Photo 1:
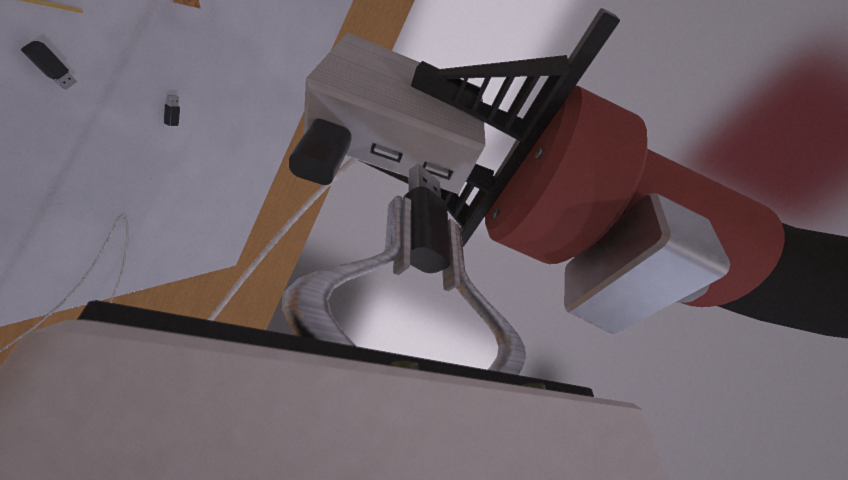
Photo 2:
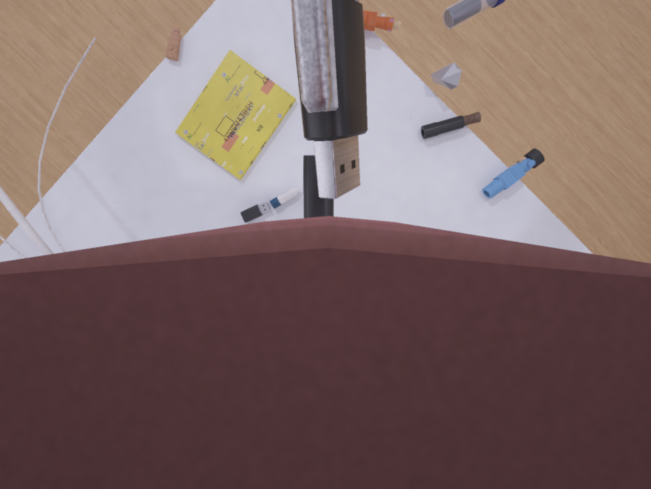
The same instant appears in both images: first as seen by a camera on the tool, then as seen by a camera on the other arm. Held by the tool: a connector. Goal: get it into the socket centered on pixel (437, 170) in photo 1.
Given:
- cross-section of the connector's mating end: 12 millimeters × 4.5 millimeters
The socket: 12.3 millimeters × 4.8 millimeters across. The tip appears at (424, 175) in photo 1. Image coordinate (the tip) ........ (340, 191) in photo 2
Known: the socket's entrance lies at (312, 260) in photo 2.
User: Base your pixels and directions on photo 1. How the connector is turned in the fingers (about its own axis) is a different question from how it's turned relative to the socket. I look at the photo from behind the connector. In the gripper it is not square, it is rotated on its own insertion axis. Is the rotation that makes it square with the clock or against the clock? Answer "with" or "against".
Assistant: against
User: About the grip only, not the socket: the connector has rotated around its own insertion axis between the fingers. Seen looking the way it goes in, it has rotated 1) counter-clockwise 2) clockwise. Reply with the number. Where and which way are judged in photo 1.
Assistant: 2
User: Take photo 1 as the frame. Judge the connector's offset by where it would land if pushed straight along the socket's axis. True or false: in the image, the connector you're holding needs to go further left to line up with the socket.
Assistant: False
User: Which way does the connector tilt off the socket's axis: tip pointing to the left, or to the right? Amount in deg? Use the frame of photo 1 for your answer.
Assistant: Left, 7 degrees
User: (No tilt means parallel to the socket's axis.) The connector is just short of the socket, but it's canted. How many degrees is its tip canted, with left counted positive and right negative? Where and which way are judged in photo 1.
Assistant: +7°
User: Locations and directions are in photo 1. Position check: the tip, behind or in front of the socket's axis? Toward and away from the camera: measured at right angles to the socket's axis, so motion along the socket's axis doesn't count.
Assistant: In front
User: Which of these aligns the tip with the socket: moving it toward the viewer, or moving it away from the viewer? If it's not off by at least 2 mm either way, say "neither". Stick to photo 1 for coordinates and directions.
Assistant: Away
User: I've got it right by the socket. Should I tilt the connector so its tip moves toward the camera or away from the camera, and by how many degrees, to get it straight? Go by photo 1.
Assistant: Tip away from the camera, 7°
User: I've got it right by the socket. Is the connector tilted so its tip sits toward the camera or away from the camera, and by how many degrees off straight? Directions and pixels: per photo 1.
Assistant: Tip toward the camera, 7°
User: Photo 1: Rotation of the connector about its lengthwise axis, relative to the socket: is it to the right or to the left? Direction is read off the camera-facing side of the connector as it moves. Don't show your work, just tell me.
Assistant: Right
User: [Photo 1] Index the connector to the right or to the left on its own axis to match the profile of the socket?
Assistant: Left
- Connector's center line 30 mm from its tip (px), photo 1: (426, 246)
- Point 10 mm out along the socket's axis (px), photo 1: (435, 186)
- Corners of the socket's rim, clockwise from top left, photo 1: (424, 160), (453, 171), (449, 180), (421, 170)
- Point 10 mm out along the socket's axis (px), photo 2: (312, 215)
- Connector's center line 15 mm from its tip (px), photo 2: (336, 121)
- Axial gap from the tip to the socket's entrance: 14.5 mm
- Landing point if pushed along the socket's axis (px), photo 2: (339, 252)
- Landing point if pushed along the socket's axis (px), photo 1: (428, 153)
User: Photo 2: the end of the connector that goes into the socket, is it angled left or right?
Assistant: right
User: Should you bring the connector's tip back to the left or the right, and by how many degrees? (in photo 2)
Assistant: The left, 5°
